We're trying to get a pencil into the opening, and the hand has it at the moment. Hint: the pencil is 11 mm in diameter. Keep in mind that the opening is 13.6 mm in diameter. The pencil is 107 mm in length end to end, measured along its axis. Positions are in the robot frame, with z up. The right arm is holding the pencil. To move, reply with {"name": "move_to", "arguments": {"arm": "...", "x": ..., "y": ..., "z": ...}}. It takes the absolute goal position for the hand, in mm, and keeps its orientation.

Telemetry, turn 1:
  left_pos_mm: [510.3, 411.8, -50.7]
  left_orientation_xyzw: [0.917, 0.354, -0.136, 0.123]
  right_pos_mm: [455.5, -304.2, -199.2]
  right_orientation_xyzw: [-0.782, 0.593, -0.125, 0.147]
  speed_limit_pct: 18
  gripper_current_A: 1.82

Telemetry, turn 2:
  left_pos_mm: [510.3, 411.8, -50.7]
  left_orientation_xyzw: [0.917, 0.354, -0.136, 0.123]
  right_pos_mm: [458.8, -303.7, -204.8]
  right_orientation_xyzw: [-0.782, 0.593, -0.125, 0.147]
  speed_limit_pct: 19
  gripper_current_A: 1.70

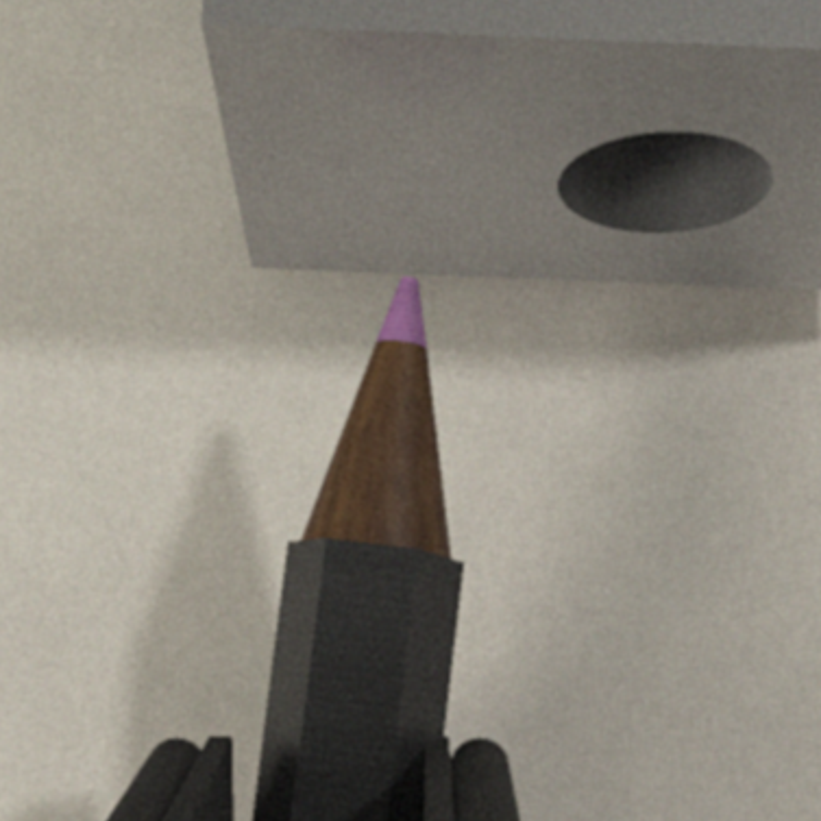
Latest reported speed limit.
19%
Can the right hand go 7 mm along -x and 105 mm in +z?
{"name": "move_to", "arguments": {"arm": "right", "x": 451.8, "y": -303.7, "z": -99.8}}
